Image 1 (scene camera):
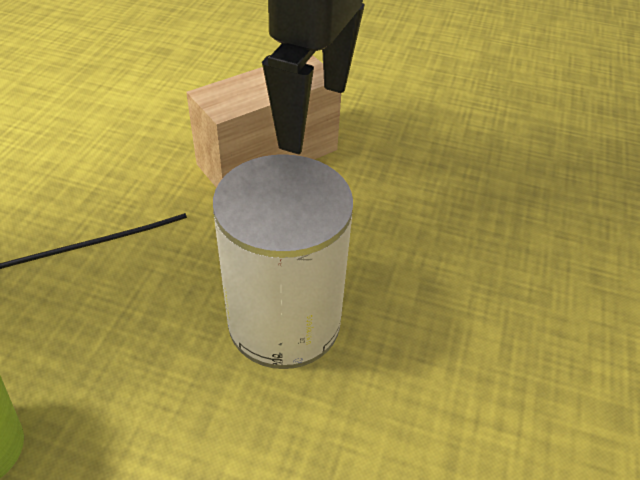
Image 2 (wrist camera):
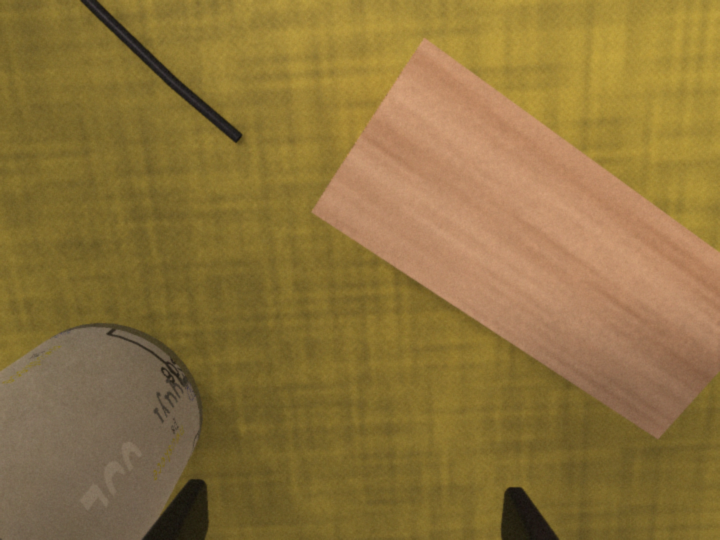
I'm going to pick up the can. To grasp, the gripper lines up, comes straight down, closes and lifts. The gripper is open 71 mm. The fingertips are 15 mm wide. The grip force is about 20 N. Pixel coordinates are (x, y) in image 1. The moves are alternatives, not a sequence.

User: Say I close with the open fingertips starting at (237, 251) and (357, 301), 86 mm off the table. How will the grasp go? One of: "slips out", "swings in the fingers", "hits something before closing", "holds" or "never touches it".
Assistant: hits something before closing

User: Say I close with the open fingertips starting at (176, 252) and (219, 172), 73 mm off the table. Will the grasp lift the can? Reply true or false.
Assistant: false
